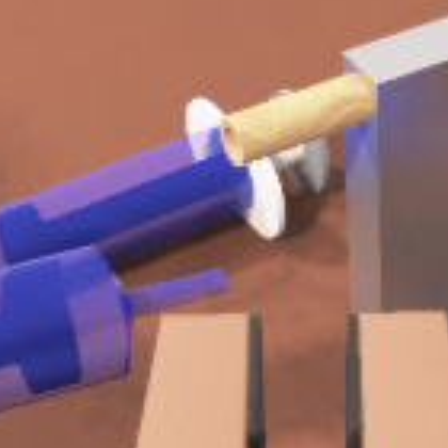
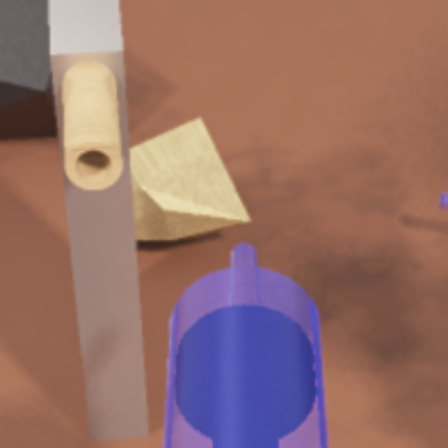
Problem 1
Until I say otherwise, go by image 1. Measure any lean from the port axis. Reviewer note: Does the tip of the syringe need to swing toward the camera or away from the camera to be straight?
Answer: The tip needs to swing 2.8° away from the camera.
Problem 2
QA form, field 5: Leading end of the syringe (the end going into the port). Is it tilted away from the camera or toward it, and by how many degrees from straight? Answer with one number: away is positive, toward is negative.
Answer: -2.8°
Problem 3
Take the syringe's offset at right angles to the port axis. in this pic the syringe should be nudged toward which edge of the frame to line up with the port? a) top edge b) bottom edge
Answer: a
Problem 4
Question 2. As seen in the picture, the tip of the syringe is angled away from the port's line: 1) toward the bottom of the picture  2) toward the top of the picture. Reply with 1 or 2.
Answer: 1
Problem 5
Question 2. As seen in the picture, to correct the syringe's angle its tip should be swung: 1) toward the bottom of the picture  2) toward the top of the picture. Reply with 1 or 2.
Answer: 2
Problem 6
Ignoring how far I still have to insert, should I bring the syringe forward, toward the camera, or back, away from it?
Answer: I should bring it back.
